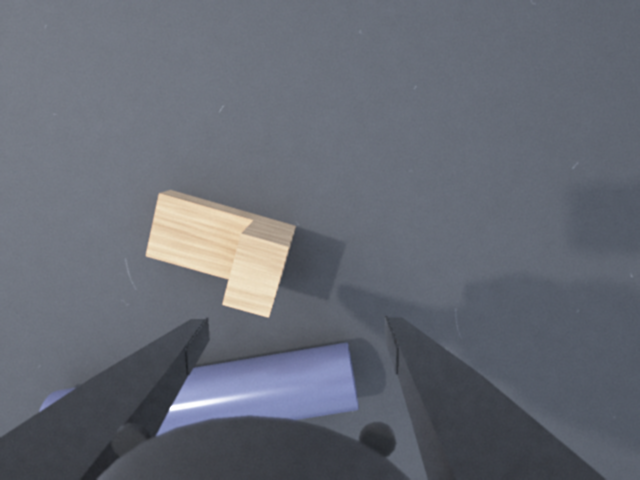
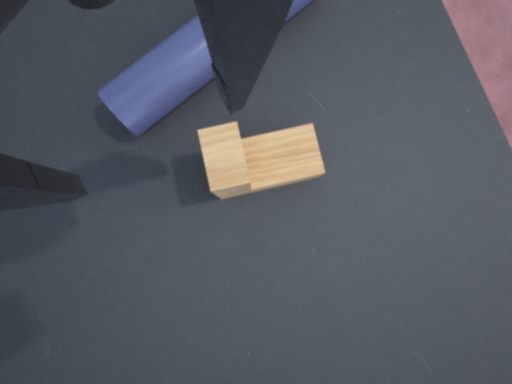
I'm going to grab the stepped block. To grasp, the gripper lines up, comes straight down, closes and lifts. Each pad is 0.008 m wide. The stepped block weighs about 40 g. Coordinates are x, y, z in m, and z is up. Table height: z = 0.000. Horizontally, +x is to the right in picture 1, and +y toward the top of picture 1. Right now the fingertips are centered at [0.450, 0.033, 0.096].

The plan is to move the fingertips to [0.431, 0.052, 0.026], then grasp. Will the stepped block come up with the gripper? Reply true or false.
true
